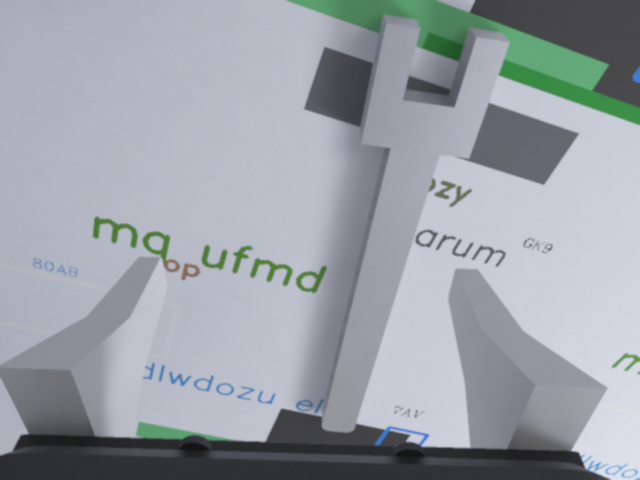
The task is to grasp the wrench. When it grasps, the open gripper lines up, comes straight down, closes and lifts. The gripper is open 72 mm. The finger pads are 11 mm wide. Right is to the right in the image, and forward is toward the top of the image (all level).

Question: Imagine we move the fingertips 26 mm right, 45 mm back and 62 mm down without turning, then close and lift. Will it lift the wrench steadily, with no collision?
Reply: Yes.

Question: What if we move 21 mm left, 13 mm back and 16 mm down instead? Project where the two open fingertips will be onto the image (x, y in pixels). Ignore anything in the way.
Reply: [114, 269] and [363, 278]

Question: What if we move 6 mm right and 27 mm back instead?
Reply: [203, 345] and [459, 353]
